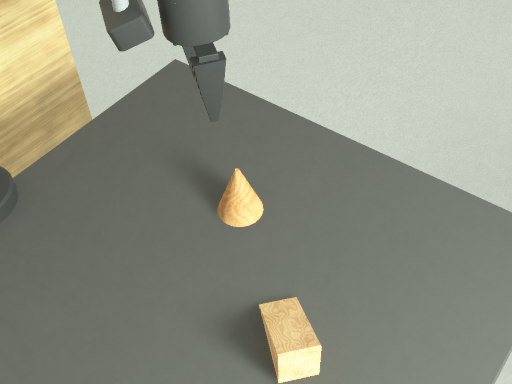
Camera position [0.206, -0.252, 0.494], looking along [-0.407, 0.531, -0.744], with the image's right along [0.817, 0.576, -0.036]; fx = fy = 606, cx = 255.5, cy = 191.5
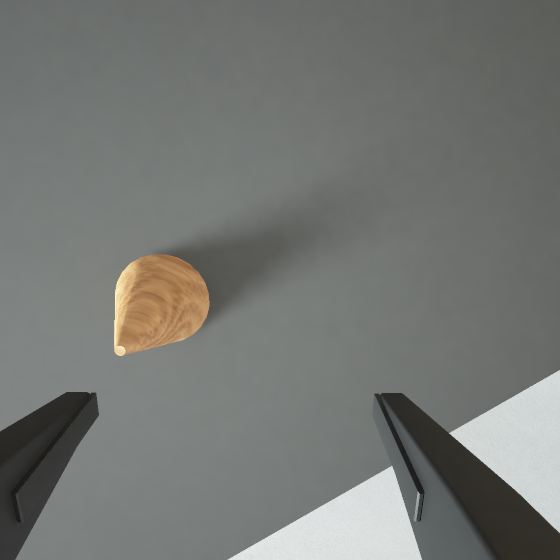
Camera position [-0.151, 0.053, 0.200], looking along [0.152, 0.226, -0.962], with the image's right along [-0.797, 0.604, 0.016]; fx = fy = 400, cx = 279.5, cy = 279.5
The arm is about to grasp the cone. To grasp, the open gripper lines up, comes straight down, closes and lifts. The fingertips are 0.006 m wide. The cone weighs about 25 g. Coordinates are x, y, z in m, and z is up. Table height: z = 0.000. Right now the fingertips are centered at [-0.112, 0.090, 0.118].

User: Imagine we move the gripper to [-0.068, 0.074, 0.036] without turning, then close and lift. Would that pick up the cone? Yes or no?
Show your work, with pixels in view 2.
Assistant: Open fingertips: [78, 324] and [224, 325]
Their height above the table: 0.036 m
Way in: clear.
The fingers overlap it by 0.025 m from their tips.
Width at the pads: 0.022 m
Once gripped, the pads press on it about 20° from head-on.
Weight: about 25 g
Center of mass: [153, 310], 0.000 m horizontally from the middle of where it's gripped
The pads can hold that.
Answer: Yes

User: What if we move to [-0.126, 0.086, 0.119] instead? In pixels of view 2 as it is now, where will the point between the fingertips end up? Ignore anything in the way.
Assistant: [270, 360]

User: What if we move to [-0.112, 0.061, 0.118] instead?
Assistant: [151, 309]

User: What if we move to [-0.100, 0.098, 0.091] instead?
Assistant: [228, 392]

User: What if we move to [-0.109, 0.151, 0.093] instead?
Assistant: [352, 492]

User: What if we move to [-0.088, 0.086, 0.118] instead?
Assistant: [147, 446]

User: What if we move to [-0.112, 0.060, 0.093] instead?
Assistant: [176, 276]

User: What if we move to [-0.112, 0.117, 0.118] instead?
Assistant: [302, 477]

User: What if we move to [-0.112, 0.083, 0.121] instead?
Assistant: [214, 389]
